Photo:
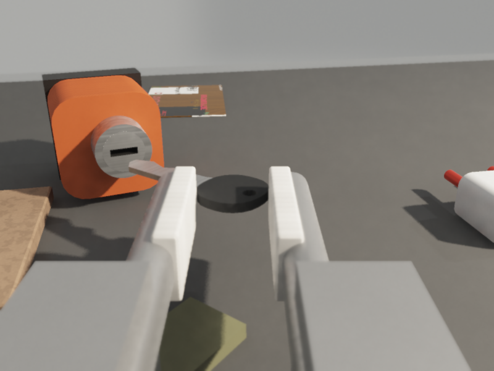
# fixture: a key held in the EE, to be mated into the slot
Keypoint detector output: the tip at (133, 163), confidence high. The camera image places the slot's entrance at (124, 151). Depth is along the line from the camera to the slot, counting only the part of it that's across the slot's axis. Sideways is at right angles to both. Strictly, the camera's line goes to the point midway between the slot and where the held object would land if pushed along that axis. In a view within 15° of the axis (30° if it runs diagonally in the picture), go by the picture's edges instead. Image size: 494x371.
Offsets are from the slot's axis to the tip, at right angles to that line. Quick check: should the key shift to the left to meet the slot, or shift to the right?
It should shift to the left.
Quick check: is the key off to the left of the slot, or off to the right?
It's off to the right.
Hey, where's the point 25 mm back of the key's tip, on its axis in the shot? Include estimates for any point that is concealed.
(189, 179)
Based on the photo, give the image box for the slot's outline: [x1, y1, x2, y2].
[109, 146, 138, 157]
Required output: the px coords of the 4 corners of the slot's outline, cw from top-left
(109, 150), (137, 146), (138, 153), (110, 157)
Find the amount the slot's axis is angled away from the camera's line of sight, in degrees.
21
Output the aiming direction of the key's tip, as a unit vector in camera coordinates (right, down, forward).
[-0.80, -0.22, 0.55]
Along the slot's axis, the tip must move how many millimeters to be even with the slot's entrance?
14.2 mm
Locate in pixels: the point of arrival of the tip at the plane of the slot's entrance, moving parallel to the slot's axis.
(125, 149)
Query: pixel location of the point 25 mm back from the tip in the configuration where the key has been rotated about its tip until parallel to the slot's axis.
(149, 192)
